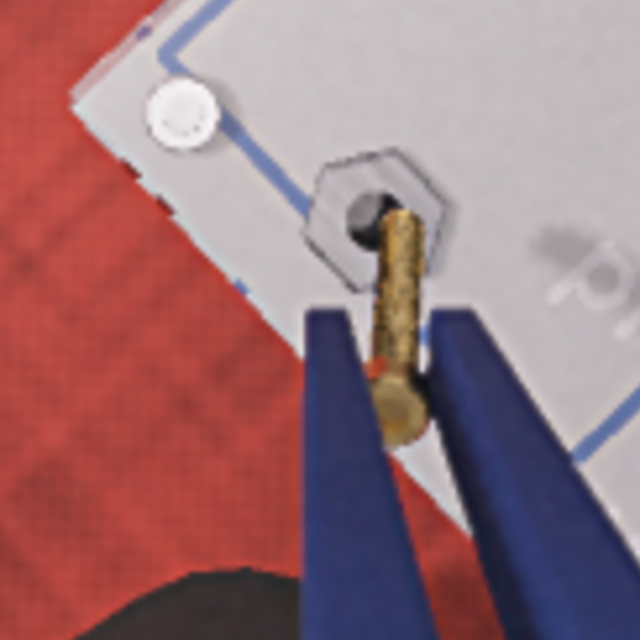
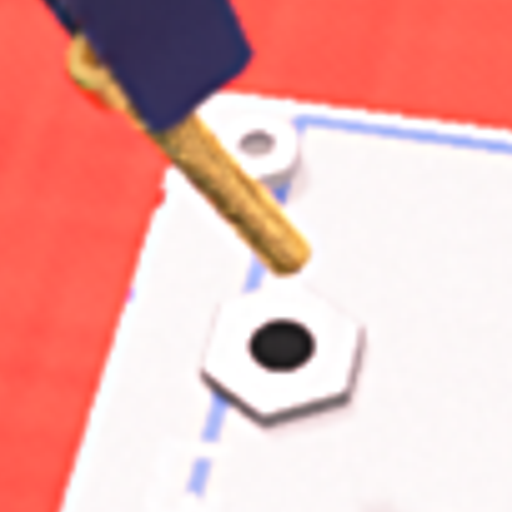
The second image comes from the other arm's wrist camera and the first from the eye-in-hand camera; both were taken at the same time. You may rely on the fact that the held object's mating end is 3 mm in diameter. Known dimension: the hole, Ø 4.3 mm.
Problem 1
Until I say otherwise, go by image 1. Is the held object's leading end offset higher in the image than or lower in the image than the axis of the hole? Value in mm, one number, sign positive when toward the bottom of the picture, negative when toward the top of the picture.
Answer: -1

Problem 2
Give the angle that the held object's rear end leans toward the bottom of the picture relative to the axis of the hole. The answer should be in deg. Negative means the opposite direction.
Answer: +22

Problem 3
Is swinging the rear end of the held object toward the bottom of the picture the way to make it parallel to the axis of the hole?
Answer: No

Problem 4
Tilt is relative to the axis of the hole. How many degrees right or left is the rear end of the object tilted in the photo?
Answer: 10° left.

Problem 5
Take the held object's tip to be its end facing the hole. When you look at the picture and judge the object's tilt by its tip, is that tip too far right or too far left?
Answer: The tip is too far right.
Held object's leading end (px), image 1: [403, 228]
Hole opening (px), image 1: [376, 221]
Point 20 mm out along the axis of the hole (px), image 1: [422, 261]
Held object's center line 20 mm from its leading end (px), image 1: [390, 399]
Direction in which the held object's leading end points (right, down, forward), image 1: [0.17, -0.33, 0.93]
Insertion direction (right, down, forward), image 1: [0.00, 0.05, 1.00]
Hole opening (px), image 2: [281, 345]
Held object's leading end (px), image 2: [290, 257]
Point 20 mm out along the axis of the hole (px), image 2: [268, 130]
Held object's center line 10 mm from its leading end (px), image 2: [209, 166]
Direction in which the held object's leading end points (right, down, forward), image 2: [0.48, 0.48, 0.74]
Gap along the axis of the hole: 9 mm
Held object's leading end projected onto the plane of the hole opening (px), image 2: [295, 346]
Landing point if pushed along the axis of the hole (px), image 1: [384, 213]
